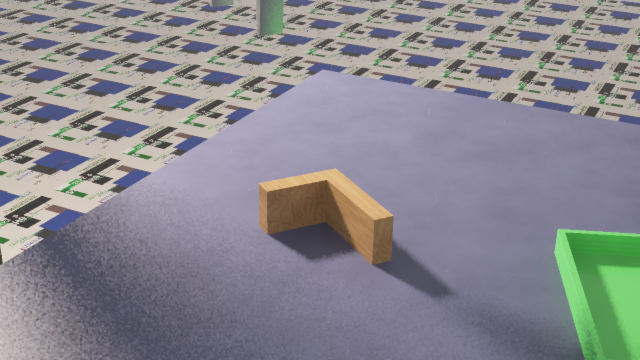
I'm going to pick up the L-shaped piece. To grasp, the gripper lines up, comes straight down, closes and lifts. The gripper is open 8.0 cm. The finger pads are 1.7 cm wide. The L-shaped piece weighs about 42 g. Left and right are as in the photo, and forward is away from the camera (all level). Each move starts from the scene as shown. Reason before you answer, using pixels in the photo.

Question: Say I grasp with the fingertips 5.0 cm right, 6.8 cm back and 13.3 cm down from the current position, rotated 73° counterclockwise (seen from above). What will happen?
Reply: Open fingertips: (255, 235) and (367, 227)
Their height above the table: 1.4 cm
Way in: a finger hits the L-shaped piece at (371, 207).
Answer: A finger hits the L-shaped piece on the way in.

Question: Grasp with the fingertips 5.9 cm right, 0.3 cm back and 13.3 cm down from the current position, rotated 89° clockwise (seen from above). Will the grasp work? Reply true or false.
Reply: Open fingertips: (277, 202) and (368, 181)
Their height above the table: 1.4 cm
Way in: a finger hits the L-shaped piece at (276, 182).
Answer: false

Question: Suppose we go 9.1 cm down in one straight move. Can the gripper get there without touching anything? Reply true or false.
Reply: Path of the gripper's tip: (244, 18) to (246, 138)
Height above the table: 14.7 cm to 5.6 cm
Nothing is in the way.
Answer: true

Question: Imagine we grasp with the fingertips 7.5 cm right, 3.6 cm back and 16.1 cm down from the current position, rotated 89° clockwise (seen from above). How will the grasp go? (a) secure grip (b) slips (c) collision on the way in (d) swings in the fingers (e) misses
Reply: Open fingertips: (297, 256) and (390, 232)
Their height above the table: -1.3 cm
Way in: a finger hits the table at (296, 247).
Answer: c

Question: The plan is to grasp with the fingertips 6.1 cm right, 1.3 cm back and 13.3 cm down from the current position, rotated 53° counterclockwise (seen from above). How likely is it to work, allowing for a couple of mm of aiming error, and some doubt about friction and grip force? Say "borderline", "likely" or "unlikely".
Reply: Open fingertips: (275, 192) and (379, 202)
Their height above the table: 1.4 cm
Way in: clear.
The fingers overlap it by 2.1 cm from their tips.
They only catch its edge, so the first finger pushes it aside.
Answer: unlikely
